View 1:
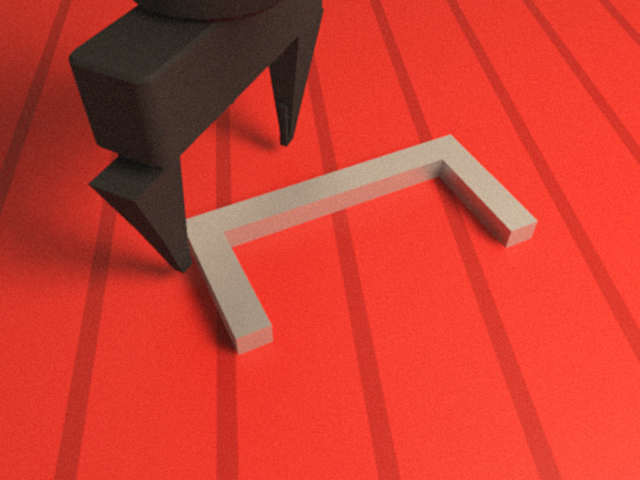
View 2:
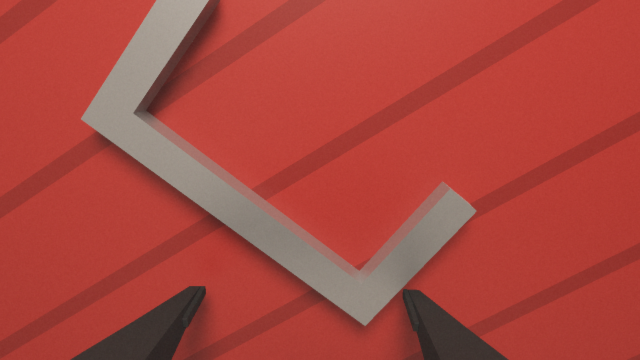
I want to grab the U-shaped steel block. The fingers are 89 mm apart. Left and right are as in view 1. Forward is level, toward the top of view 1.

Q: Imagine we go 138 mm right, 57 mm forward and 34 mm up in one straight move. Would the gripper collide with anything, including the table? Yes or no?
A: Yes
